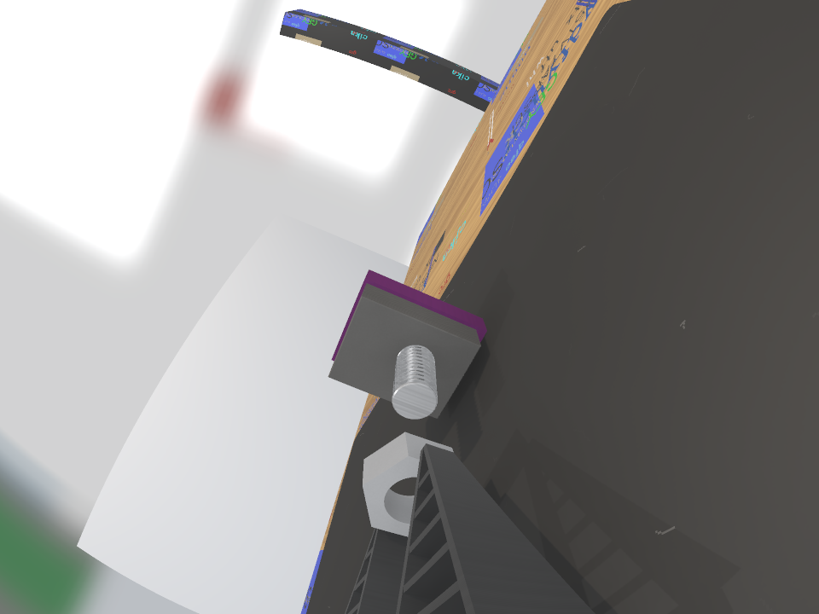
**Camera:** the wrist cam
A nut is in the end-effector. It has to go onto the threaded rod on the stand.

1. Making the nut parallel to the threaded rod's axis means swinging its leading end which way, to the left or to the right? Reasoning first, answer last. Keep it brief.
Leading end at [410, 474]
10 mm back along its center line: [413, 489]
If it were straight, that would be at [410, 494]
The difference has a component of 2.7 px to the right
At about 2.87 px/mm, that's 2.7 / 2.87 = 0.9 mm
Its tail end leans asin(0.9 / 10) = 5° that way, so its leading end points to the left
So: right
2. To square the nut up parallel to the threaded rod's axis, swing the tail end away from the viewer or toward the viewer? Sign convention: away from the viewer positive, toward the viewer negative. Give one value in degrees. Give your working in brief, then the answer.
If it were straight, the nut would be seen about 46° from end-on
It's seen about 34° from end-on
Its tail end leans 46 - 34 = 12° toward the viewer, so its leading end points away from the viewer
So: 12
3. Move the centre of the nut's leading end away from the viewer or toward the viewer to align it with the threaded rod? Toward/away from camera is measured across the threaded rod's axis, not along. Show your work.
Leading end at [410, 474], threaded rod at [414, 402]
Gap along the axis ≈ 32.3 mm
Pushed straight on, it lands at [412, 421]
Its miss has a component of 19.5 px away from the viewer
Scale that way ≈ 1.85 px/mm
Offset = 19.5 / 1.85 = 10.5 mm
So: toward
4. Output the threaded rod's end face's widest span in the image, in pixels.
43
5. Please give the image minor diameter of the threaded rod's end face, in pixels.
34
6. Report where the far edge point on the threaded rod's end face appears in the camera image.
[414, 419]
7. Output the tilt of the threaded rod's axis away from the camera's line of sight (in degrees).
35
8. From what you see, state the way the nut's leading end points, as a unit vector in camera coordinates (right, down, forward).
[-0.07, -0.16, 0.98]
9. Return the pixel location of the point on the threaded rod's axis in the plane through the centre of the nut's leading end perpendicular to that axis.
[413, 454]
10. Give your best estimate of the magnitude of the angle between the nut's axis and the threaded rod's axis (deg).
13
